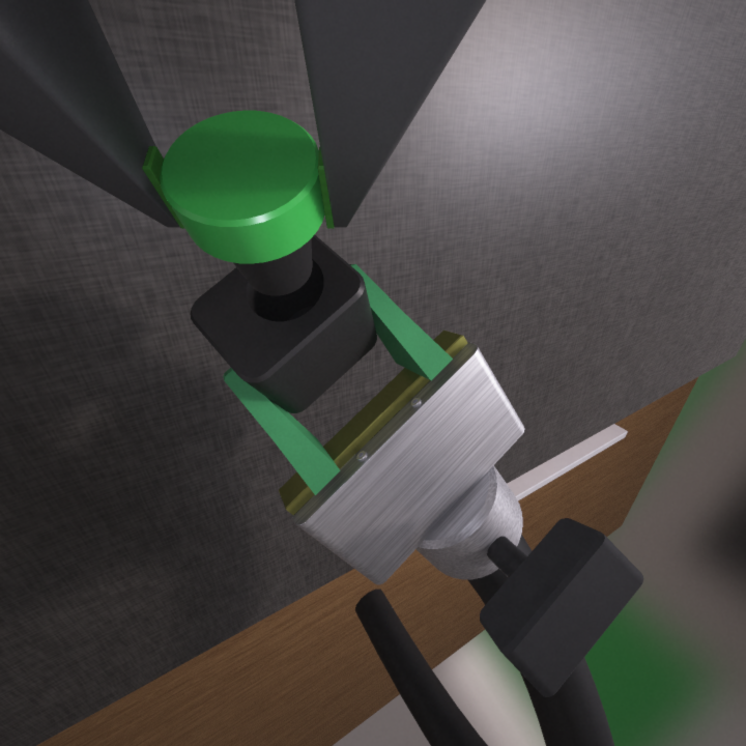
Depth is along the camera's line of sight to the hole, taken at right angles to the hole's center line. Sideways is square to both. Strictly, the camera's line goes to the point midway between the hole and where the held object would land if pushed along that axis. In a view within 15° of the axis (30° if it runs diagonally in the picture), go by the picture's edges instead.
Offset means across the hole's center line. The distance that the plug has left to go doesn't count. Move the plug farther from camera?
No
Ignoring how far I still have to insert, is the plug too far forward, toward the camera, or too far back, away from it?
It's too far back.
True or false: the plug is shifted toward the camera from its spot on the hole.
False
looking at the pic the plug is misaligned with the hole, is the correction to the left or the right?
to the left
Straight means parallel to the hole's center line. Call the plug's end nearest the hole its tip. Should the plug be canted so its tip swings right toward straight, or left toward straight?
Right
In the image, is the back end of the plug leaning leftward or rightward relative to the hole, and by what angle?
Rightward, 7°
